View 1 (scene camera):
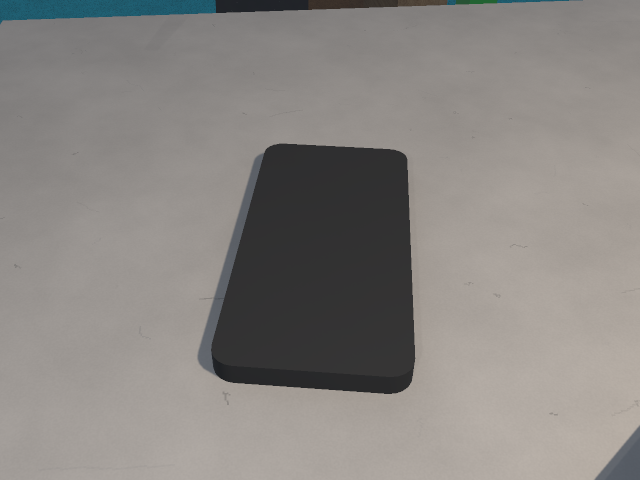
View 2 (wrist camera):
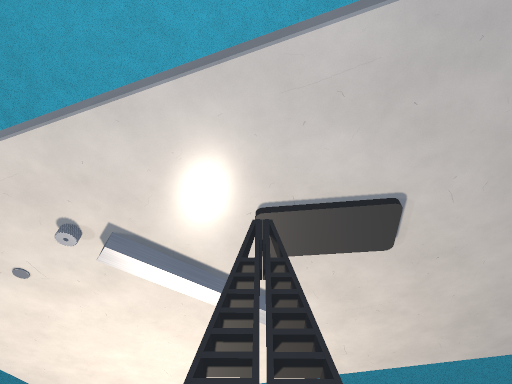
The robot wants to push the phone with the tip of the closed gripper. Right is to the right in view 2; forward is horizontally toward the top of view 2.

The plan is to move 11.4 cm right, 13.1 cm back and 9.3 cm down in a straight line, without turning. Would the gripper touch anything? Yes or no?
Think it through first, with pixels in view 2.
Path of the gripper's tip: [262, 224] to [380, 252]
Height above the table: 13.6 cm to 4.3 cm
Nothing is in the way.
Answer: No
